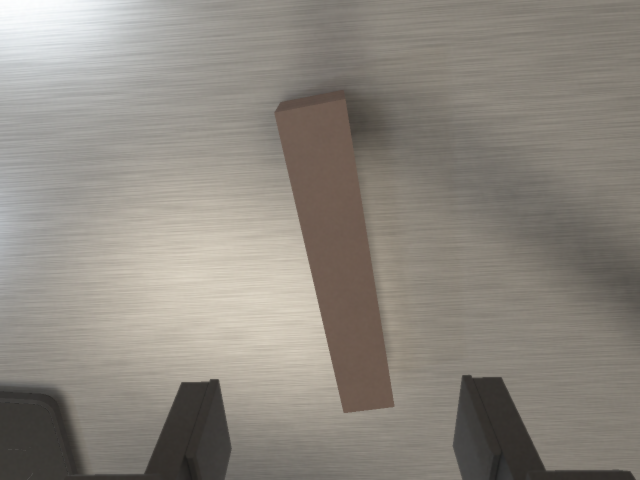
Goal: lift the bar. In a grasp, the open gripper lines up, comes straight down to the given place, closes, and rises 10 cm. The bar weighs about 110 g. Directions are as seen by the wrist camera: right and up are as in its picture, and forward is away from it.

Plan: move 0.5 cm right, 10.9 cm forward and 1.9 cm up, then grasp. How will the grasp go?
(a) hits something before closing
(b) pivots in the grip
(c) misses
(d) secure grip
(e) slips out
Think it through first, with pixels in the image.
Open fingertips: (285, 286) and (397, 283)
Their height above the table: 2.8 cm
Way in: clear.
Between the pads: nothing. They close 0.2 cm short of it.
Answer: c
